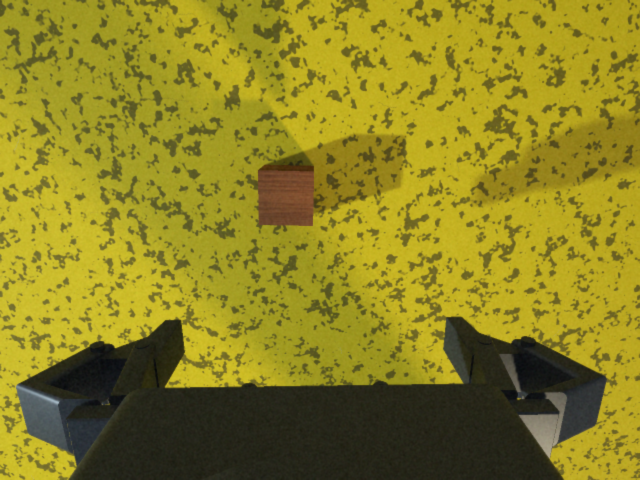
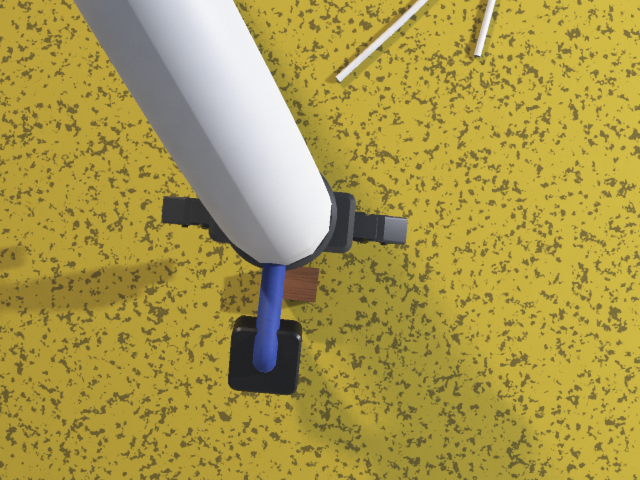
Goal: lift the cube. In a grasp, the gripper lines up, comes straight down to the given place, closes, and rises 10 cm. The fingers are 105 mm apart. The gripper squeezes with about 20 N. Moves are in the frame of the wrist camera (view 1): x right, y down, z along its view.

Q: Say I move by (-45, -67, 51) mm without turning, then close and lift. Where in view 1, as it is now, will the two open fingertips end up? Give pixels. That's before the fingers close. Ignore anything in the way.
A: (130, 186) and (329, 184)

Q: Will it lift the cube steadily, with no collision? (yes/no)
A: yes

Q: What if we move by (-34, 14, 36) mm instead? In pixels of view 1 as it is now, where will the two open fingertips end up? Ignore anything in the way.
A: (139, 346) and (352, 344)

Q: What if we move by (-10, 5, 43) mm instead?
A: (193, 325) and (398, 322)
